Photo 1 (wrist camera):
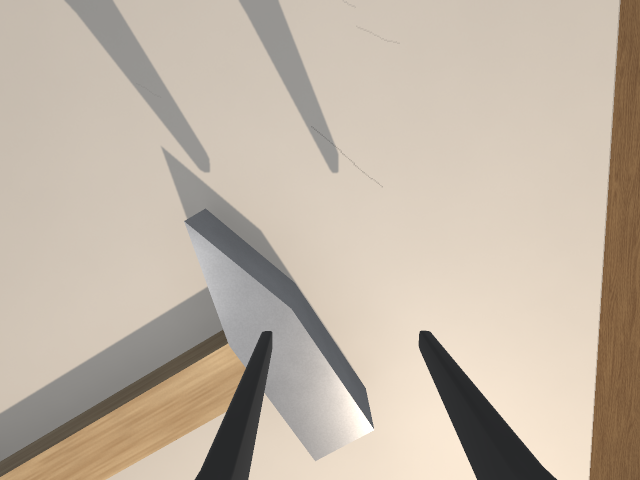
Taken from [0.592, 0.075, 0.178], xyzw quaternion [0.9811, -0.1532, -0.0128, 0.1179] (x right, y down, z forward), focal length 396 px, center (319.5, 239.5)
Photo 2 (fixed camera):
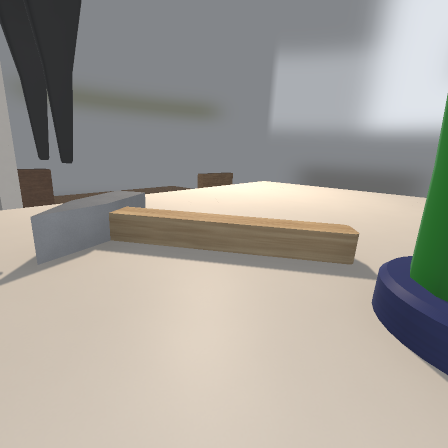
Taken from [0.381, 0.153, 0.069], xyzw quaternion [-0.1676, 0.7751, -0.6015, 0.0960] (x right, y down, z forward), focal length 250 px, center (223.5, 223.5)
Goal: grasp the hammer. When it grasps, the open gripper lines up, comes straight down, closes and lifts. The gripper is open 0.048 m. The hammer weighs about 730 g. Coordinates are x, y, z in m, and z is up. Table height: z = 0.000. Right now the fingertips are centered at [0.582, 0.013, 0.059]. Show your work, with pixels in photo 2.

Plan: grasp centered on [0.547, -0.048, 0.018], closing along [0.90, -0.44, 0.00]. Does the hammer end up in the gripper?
Open fingertips: [134, 201] and [155, 209]
Their height above the table: 0.018 m
Way in: clear.
The fingers overlap it by 0.012 m from their tips.
They meet a corner or a slope.
That's too steep for friction to hold.
Answer: No
